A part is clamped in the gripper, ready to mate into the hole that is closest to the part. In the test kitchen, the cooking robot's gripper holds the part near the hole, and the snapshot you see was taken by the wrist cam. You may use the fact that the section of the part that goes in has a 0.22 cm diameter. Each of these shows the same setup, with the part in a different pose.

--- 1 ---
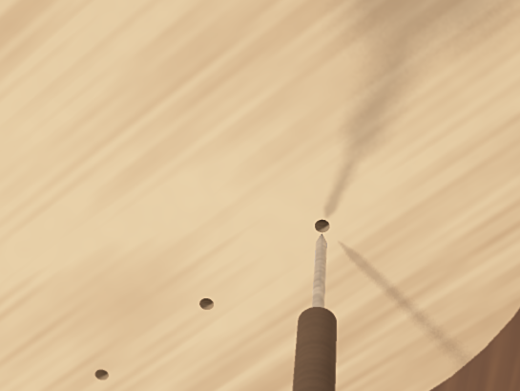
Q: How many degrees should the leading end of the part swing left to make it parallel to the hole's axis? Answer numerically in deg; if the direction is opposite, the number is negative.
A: 0
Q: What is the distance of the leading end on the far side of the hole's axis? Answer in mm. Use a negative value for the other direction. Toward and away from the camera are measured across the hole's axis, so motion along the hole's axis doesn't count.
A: 0.0
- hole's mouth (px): [322, 226]
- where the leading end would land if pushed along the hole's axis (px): [322, 226]

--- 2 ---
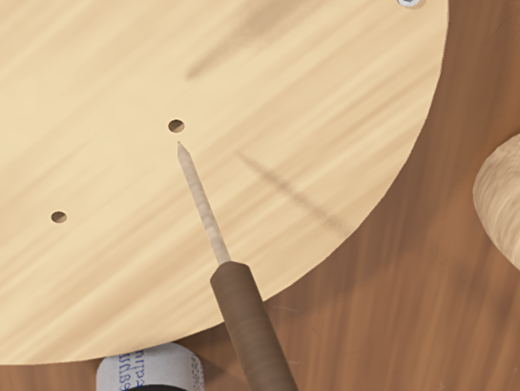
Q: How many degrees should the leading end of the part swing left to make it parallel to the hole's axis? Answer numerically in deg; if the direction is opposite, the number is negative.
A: -13
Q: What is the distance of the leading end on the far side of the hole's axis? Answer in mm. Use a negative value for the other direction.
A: -4.1
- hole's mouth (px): [176, 126]
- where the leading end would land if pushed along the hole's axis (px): [175, 107]

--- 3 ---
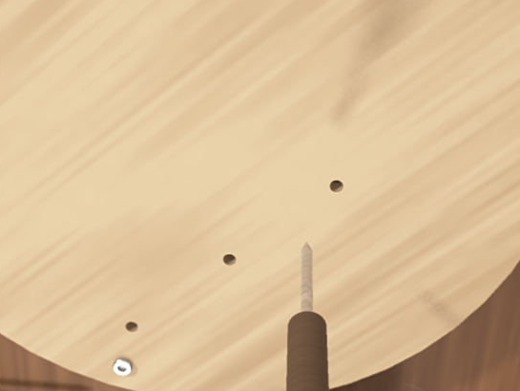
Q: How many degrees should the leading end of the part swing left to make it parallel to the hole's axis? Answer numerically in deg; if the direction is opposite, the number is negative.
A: -2
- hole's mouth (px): [336, 186]
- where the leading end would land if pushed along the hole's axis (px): [310, 185]

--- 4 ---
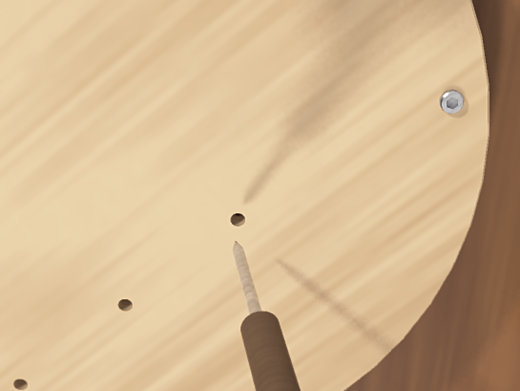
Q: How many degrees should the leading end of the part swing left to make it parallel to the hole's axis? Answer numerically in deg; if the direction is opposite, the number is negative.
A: -10
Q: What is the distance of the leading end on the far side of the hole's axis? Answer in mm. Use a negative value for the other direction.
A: +0.9
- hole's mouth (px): [237, 219]
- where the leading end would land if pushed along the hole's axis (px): [236, 223]

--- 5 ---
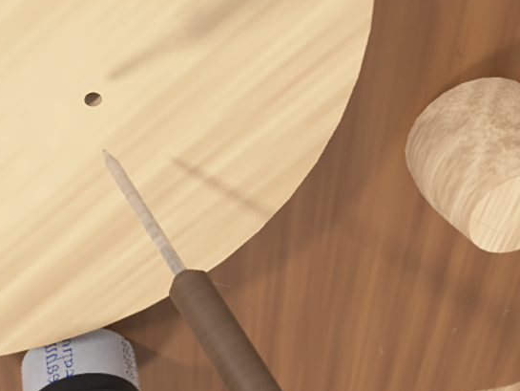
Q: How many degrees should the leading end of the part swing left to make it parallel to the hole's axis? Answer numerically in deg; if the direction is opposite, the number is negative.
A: -18
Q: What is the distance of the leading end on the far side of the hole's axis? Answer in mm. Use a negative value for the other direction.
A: +2.6
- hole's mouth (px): [93, 99]
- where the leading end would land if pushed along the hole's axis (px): [96, 111]

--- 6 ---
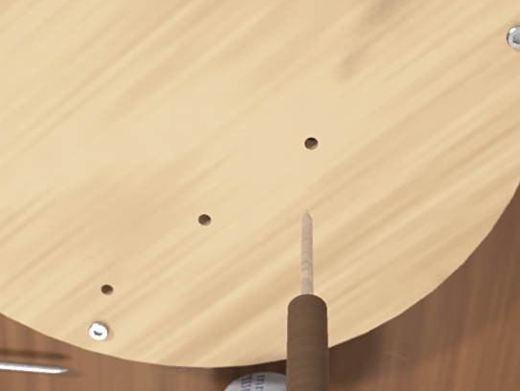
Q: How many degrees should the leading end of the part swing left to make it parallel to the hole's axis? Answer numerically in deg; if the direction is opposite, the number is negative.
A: -3
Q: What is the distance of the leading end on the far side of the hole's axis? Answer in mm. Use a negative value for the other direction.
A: +1.4
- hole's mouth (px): [311, 143]
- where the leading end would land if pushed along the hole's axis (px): [311, 149]

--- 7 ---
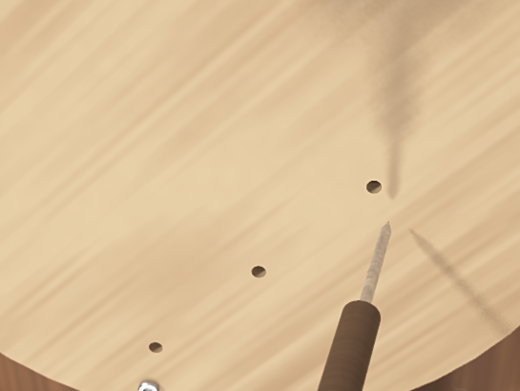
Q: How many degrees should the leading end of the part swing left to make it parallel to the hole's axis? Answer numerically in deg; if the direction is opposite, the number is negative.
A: +11
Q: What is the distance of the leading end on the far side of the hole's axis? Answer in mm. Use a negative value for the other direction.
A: +5.4
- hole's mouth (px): [374, 187]
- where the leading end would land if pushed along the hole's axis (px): [387, 210]

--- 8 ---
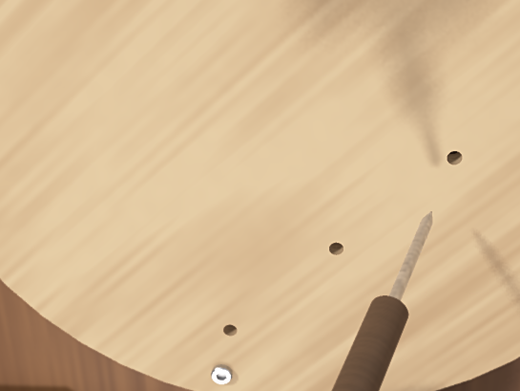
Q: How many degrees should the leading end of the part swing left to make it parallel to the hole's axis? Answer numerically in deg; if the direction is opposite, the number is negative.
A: +19
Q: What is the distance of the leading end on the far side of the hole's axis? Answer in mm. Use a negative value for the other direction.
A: +5.9
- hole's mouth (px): [454, 158]
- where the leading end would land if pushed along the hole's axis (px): [428, 189]
